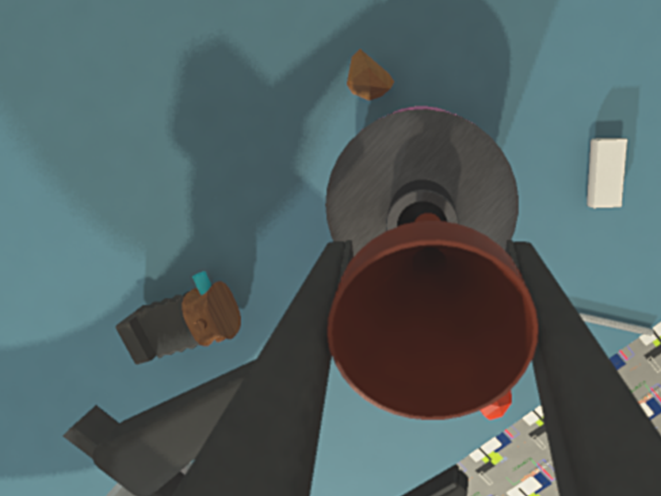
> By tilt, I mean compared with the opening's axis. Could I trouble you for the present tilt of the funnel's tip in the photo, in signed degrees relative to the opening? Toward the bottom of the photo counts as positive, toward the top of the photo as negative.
-5°
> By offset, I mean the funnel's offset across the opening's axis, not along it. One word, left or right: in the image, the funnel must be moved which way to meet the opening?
left
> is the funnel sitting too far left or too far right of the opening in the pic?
too far right
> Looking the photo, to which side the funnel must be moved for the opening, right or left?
Left
